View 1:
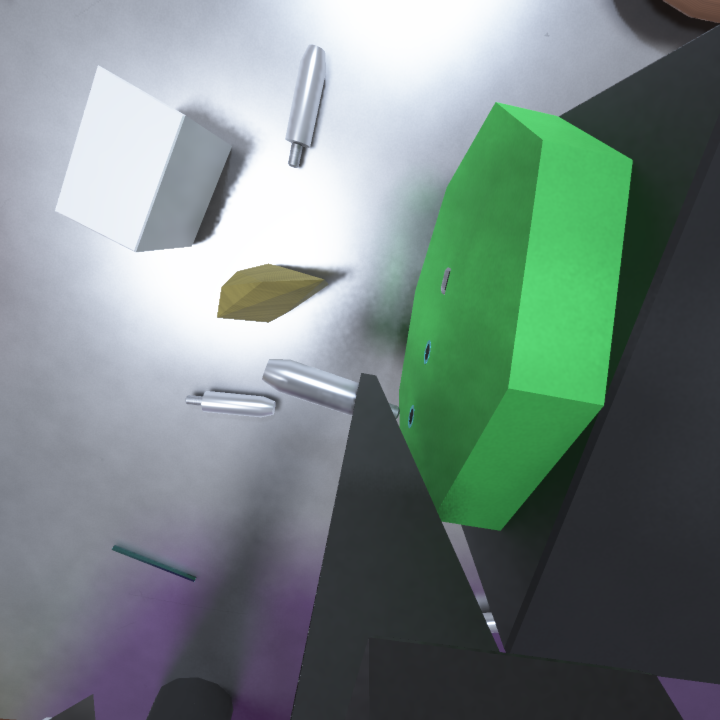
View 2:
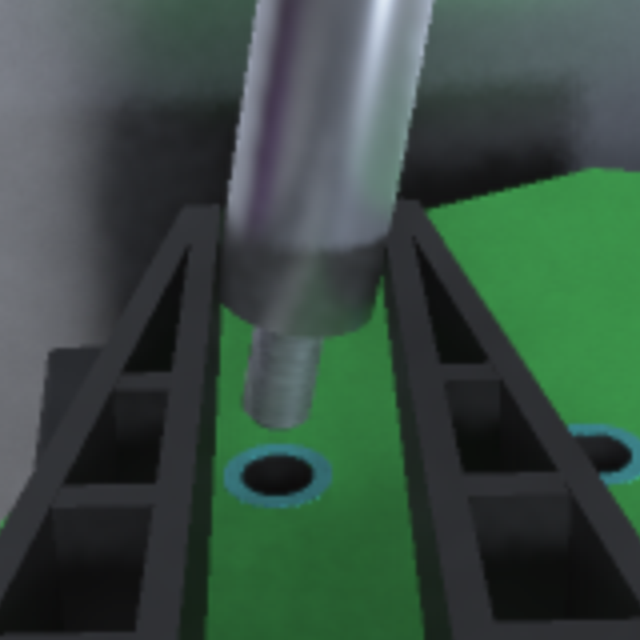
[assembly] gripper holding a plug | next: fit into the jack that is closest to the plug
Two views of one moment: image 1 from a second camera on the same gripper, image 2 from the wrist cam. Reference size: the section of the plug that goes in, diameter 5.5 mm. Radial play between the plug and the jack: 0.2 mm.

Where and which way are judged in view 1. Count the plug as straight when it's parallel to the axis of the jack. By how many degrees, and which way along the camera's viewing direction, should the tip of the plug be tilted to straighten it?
6° toward the camera

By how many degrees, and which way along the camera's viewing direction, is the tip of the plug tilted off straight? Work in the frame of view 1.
6° away from the camera

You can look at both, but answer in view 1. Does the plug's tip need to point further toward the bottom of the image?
No

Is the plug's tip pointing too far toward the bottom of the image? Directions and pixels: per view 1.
Yes
